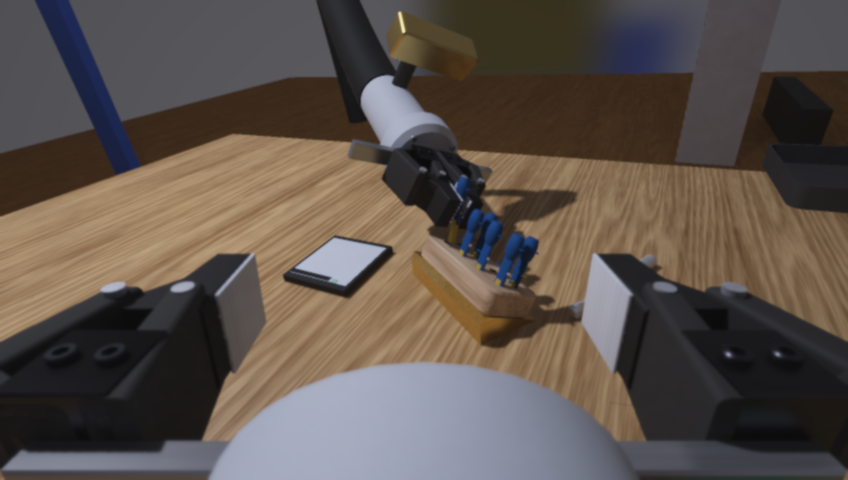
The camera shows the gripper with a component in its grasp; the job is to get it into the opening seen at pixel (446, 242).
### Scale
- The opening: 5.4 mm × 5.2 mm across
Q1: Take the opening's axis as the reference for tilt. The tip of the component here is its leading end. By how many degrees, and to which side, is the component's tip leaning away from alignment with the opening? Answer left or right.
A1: 8.6 degrees, right

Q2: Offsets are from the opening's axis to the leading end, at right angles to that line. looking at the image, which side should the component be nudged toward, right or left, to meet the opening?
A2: left

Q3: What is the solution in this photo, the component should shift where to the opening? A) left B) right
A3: A
